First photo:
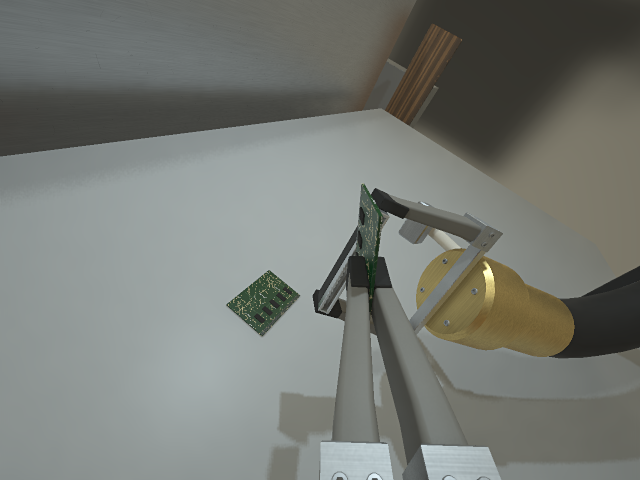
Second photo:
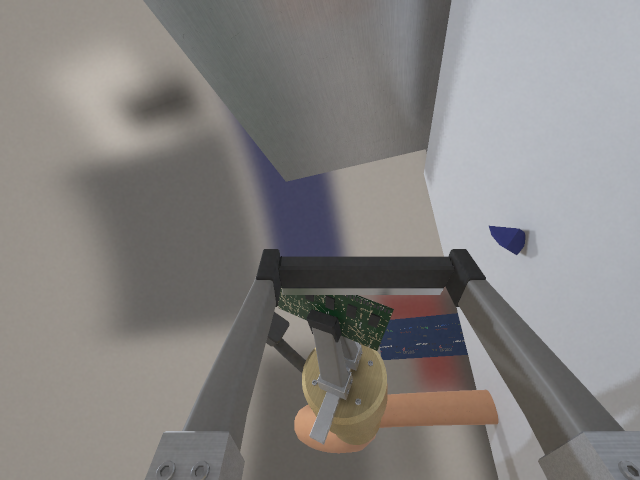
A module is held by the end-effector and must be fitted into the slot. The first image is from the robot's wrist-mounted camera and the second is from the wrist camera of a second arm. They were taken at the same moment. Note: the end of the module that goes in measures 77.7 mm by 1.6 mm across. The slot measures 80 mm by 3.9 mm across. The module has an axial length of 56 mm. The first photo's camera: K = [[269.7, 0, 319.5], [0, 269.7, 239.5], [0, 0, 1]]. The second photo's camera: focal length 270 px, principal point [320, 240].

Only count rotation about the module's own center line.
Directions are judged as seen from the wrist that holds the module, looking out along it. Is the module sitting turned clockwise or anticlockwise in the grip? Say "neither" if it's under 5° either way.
neither
